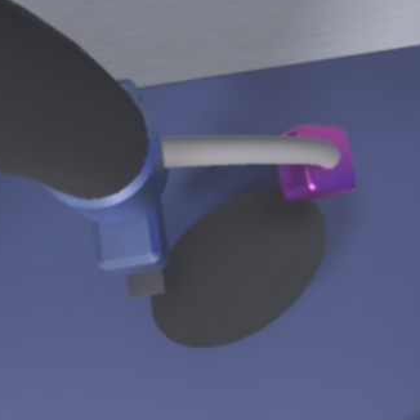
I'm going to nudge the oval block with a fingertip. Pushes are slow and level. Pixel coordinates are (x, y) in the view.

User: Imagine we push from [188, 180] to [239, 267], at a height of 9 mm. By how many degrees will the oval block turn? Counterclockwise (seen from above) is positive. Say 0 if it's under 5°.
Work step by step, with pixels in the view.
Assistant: In the view, it goes mostly down.
The center of mass is at [239, 268].
The push's line passes through the center of mass.
Pushing down, through the center of mass, slides it with almost no turn.
Answer: 0
